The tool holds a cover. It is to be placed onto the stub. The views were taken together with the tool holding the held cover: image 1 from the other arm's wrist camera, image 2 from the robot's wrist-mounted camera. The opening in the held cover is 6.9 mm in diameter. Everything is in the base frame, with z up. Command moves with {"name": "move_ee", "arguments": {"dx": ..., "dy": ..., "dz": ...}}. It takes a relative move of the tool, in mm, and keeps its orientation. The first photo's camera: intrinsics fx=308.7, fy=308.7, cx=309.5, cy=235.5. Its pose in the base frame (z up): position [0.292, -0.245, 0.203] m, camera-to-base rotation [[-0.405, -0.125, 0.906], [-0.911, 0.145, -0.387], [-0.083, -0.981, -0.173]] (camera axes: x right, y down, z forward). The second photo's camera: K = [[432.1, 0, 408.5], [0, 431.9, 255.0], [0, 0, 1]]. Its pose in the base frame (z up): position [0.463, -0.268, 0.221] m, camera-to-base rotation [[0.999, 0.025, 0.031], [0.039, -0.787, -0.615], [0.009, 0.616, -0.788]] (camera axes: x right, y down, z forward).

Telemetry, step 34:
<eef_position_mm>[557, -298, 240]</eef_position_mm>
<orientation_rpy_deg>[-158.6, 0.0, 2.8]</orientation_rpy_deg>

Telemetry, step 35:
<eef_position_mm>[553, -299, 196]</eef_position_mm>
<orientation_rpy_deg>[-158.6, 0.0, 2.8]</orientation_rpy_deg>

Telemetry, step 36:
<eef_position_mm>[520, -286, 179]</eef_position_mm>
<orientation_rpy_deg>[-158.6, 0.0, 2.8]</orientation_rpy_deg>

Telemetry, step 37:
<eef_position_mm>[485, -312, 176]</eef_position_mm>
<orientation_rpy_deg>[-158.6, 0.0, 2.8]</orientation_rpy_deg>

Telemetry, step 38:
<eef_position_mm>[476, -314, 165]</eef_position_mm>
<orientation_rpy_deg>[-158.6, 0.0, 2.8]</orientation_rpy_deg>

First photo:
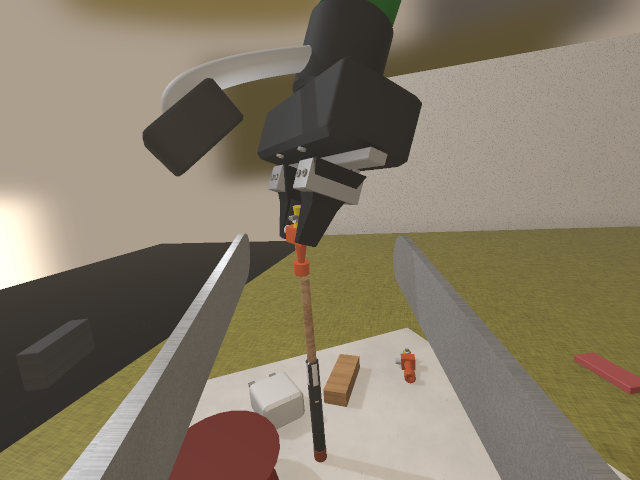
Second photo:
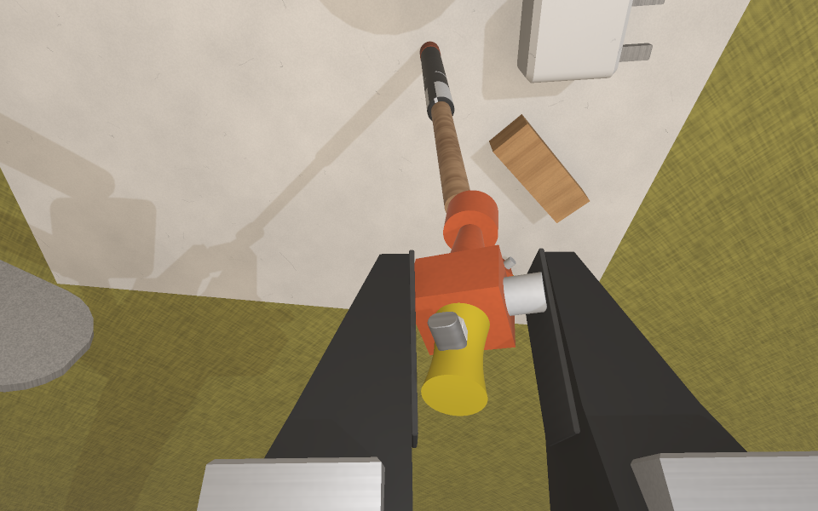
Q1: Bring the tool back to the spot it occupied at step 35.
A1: {"name": "move_ee", "arguments": {"dx": 77, "dy": 15, "dz": 31}}

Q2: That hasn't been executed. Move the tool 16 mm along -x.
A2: {"name": "move_ee", "arguments": {"dx": -16, "dy": 0, "dz": 0}}
